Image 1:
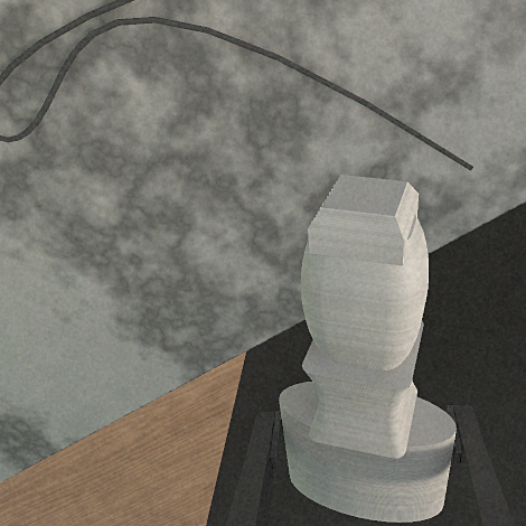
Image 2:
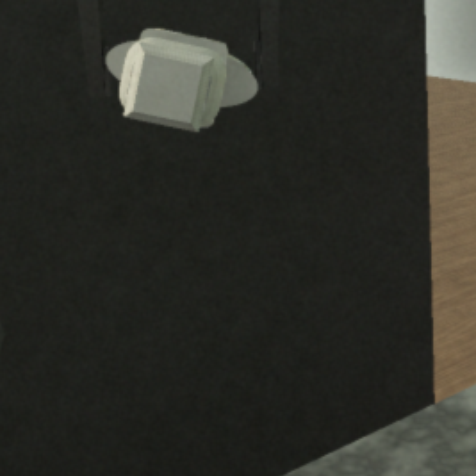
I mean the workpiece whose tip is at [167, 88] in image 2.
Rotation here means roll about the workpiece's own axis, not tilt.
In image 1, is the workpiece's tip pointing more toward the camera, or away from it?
Toward

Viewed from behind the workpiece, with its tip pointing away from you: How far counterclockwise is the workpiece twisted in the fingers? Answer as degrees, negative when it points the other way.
+14.8
